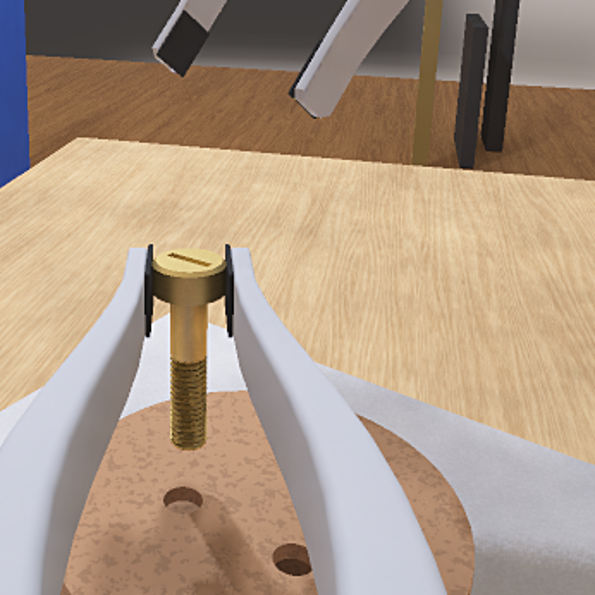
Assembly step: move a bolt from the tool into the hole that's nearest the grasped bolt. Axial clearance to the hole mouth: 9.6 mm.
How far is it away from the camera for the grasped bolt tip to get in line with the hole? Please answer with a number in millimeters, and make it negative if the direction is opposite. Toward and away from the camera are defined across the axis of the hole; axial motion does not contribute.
-6.5

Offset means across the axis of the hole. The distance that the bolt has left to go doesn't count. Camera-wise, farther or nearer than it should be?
Farther

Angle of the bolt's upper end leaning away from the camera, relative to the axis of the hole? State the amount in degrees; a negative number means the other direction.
3

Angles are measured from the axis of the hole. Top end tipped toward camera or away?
away

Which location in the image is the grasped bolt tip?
(188, 441)

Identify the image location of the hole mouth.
(183, 500)

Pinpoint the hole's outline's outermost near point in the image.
(182, 513)

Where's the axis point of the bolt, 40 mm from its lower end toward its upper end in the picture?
(189, 264)

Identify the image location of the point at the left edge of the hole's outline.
(163, 499)

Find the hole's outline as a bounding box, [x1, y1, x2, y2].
[163, 486, 202, 513]

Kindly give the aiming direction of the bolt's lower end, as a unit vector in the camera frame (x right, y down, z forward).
[0.00, 0.98, 0.21]

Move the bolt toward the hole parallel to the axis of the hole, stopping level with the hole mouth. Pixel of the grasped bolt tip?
(187, 479)

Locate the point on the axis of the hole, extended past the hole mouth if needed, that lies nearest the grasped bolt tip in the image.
(183, 460)
